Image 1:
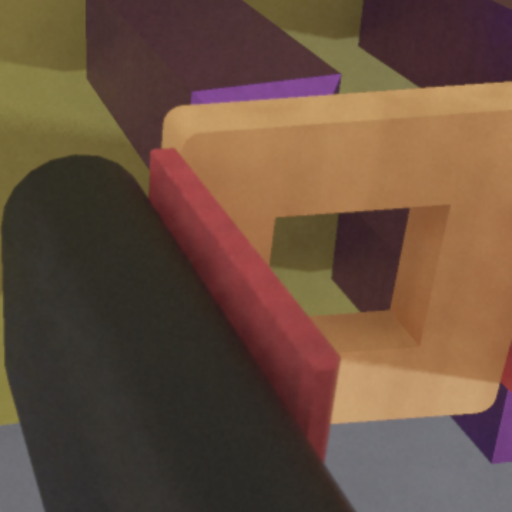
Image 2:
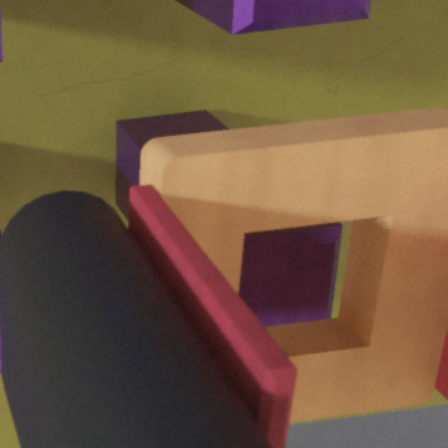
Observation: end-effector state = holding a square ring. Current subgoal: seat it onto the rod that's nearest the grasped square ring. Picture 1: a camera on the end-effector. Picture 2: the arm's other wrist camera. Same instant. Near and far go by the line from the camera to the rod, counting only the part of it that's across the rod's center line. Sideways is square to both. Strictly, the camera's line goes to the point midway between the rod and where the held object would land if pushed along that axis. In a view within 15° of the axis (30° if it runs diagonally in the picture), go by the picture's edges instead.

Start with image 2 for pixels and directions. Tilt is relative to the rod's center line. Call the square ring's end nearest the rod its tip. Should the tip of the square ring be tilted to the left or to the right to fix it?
The tip should be tilted to the right.
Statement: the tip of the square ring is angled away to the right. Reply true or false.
false
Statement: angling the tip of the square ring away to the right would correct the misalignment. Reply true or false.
true
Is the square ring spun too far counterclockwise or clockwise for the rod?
Clockwise
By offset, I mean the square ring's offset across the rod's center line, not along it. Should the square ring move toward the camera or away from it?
away
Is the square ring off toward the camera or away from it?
toward
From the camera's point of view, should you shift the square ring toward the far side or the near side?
The far side
